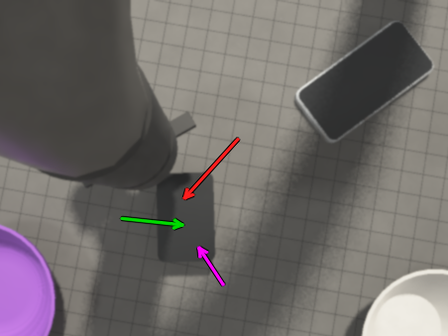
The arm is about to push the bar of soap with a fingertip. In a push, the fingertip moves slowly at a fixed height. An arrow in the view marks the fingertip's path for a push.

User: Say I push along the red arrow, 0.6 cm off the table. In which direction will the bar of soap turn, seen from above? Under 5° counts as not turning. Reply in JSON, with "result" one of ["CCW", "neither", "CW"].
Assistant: {"result": "CCW"}
